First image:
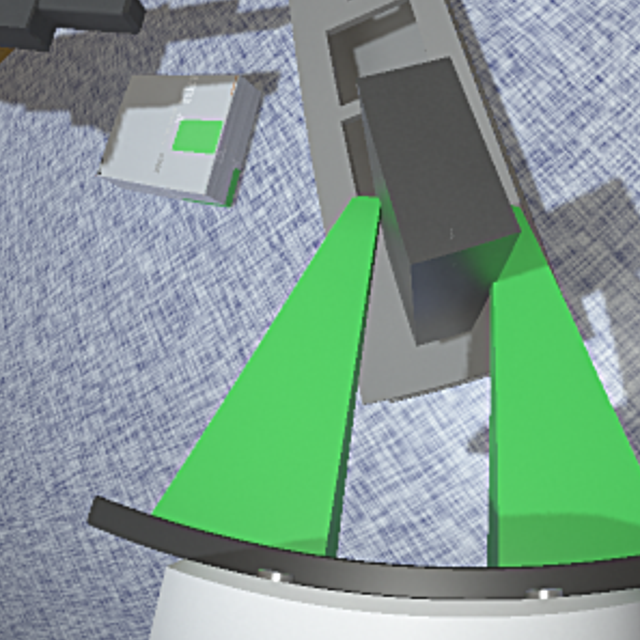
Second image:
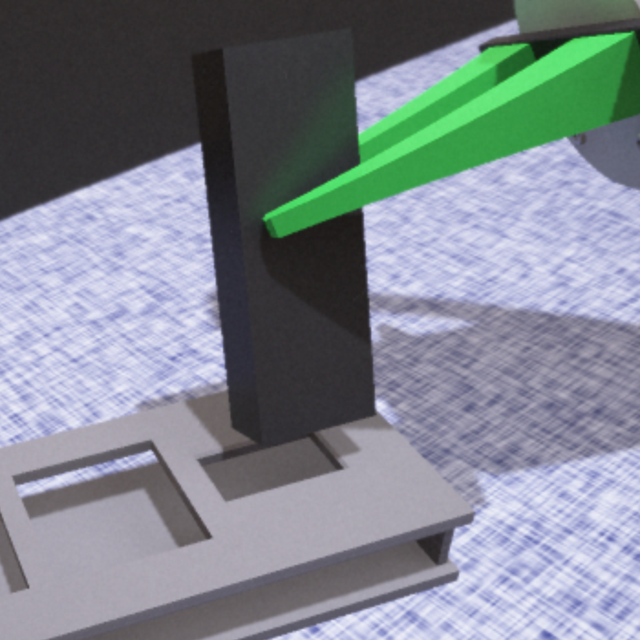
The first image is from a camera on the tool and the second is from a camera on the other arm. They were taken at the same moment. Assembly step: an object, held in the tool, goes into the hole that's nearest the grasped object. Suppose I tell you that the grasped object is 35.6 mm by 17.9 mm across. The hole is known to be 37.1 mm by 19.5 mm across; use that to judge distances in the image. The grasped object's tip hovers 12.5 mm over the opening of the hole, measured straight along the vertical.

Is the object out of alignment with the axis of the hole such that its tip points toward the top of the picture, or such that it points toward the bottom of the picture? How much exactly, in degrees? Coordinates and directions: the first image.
down, 13 degrees
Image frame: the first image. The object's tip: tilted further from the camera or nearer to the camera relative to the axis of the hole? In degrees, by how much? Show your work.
Tip at [427, 288]
50 mm back along its center line: [428, 244]
If it were straight, that would be at [359, 260]
The difference has a component of 49.9 px nearer to the camera
At about 3.69 px/mm, that's 49.9 / 3.69 = 13.5 mm
Its rear end leans asin(13.5 / 50) = 16° that way, so its tip points further from the camera
Final answer: further, 16 degrees
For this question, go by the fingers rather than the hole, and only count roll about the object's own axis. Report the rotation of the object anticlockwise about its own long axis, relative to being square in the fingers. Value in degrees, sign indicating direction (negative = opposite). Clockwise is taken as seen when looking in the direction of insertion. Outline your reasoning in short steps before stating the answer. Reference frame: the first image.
Across its tip, its midline runs from [400, 295] to [453, 280]
Square in the fingers, that would run from [399, 286] to [455, 289]
So it's rolled about 21° anticlockwise
Final answer: 21
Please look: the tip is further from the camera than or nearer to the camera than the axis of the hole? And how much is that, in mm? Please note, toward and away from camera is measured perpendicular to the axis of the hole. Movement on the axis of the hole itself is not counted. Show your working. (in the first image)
The first image: tip at [427, 288], hole at [434, 268]
The second image: tip at [303, 421], hole at [269, 461]
Let g be the gap along the axis, d the offset away from the first image's camera, and s the offset downward in the first image
s ≈ 7.2 mm
In the first image it looks -0.9 mm out along the axis: 0.36 g + 0.93 d - 0.04 s = -0.9
In the second image it looks 12.0 mm out along the axis: 0.75 g - 0.64 d - 0.13 s = 12.0
Solving: g = 12.5 mm, d = -5.5 mm
Final answer: nearer, 5.5 mm
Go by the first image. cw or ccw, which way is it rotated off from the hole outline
ccw
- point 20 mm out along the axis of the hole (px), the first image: [414, 258]
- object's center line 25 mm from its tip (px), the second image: [295, 337]
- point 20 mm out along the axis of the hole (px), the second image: [274, 407]
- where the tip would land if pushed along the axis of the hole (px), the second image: [299, 455]
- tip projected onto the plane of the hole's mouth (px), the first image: [439, 293]
